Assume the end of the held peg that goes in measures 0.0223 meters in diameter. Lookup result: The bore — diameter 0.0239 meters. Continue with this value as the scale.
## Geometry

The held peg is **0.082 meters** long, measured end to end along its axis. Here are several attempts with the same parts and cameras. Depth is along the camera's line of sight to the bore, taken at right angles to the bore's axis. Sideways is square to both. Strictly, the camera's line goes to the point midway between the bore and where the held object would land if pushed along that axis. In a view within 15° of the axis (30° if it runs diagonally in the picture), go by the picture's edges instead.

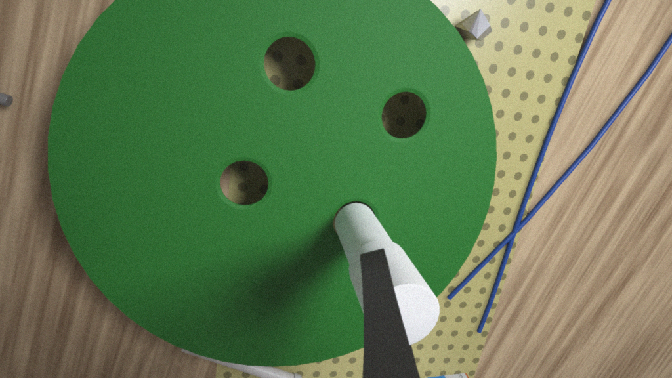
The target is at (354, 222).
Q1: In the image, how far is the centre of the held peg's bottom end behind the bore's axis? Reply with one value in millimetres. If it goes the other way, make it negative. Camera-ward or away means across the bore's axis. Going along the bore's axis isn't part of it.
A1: 0.0
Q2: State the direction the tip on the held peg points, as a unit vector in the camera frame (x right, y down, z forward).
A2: [-0.16, -0.32, 0.93]

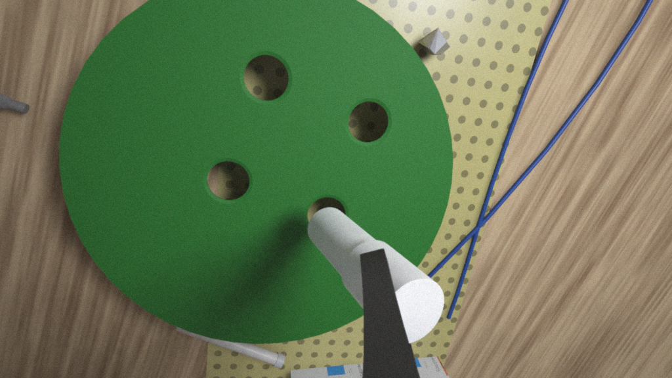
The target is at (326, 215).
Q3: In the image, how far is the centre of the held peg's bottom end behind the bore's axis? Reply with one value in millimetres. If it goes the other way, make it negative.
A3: -7.2
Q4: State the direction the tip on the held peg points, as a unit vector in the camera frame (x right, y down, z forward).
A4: [-0.39, -0.28, 0.88]

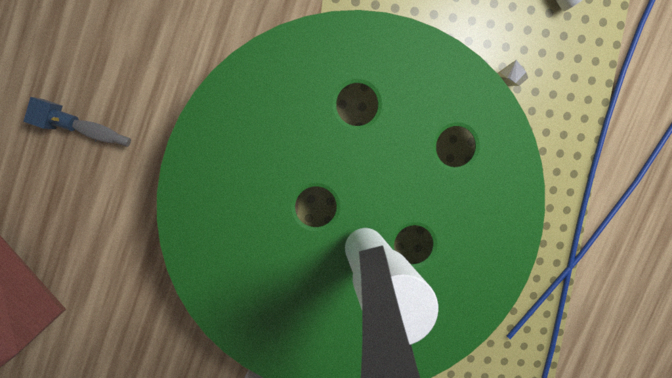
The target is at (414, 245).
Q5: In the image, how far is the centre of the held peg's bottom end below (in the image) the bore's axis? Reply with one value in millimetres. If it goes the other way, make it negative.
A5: -1.8
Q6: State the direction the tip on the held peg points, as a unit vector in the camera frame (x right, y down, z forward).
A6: [-0.08, -0.11, 0.99]

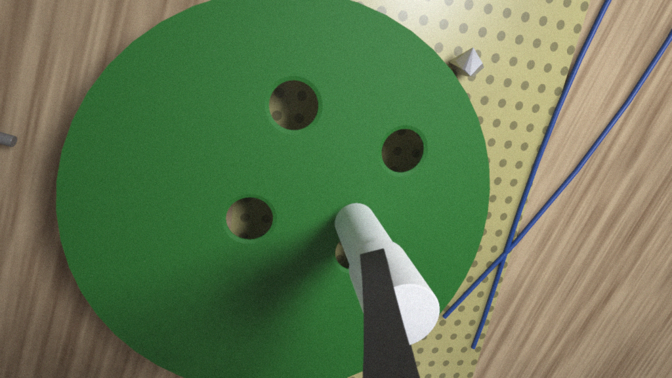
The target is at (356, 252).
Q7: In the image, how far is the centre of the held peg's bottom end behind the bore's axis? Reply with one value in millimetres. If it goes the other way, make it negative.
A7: -17.5
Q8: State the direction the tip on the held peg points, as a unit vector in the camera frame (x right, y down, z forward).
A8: [-0.16, -0.32, 0.93]

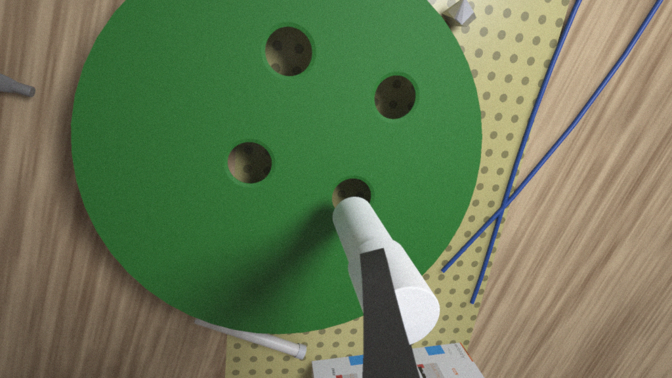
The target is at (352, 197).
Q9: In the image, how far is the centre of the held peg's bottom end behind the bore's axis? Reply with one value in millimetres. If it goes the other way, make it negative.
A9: 0.2
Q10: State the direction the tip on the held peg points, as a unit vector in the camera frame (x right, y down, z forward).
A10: [-0.18, -0.37, 0.91]

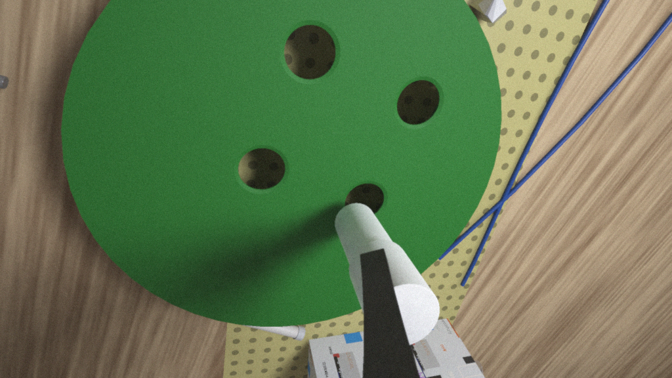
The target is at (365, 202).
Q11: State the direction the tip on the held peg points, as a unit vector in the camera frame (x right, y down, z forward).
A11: [-0.16, -0.32, 0.93]

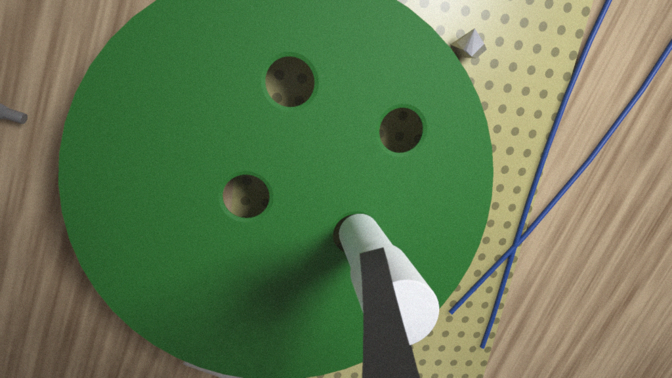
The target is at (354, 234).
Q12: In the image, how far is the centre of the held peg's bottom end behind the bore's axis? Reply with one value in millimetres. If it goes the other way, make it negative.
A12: -0.4
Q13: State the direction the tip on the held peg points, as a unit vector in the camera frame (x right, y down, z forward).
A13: [-0.13, -0.23, 0.96]

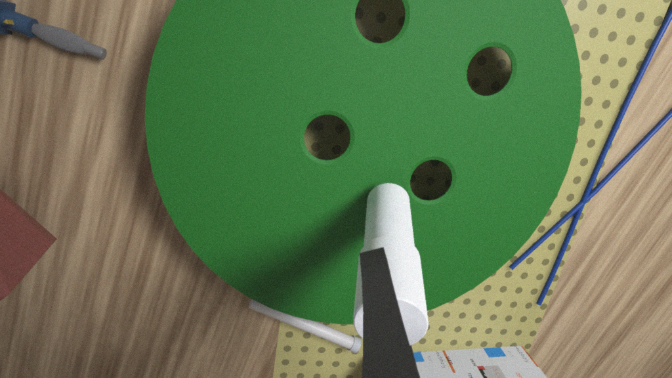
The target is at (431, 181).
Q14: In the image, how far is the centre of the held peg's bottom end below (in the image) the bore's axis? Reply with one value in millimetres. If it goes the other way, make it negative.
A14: 8.5
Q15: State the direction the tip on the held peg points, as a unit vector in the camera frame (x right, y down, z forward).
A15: [0.11, -0.49, 0.86]
